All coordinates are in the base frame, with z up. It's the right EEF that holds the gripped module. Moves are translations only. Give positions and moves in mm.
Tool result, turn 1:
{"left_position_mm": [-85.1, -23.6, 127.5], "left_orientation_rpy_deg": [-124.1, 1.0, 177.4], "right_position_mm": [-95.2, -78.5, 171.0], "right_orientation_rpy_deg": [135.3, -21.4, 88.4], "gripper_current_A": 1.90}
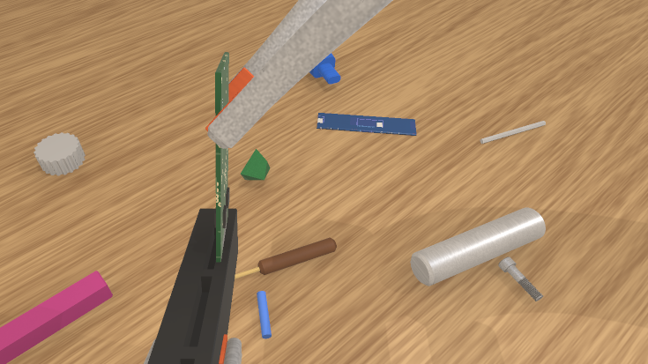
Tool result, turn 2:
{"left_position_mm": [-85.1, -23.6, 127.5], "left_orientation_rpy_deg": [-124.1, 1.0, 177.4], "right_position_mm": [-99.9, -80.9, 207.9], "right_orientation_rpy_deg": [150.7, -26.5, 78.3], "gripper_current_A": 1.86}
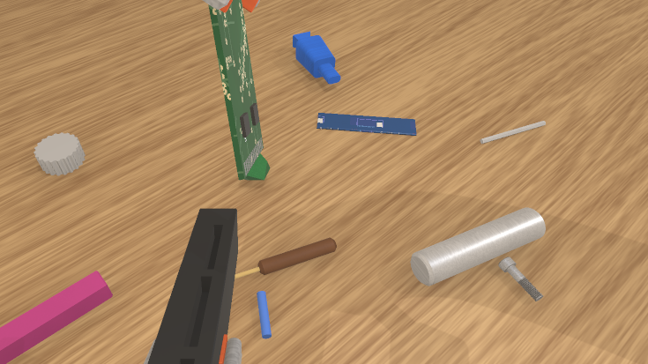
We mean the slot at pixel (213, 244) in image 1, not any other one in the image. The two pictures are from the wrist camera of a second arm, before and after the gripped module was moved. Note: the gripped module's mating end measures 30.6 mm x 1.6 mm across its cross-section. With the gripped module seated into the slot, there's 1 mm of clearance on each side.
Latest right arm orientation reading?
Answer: [150.7, -26.5, 78.3]
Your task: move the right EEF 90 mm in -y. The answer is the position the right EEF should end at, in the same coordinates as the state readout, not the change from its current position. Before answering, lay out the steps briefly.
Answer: Now at [-99.9, -80.9, 207.9]
Move by [0.0, -90.0, 0.0]
x: -99.9 + 0.0 = -99.9
y: -80.9 - 90.0 = -170.9
z: 207.9 + 0.0 = 207.9
=> [-99.9, -170.9, 207.9]
